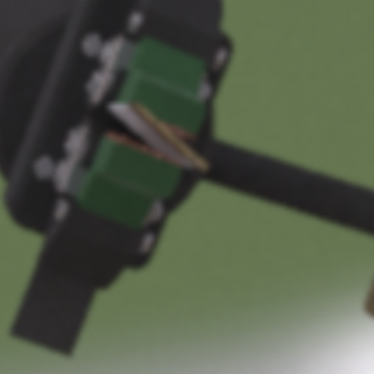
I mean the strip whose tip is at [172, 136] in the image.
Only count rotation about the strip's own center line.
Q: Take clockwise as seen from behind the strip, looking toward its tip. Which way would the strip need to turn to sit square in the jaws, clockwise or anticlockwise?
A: Clockwise
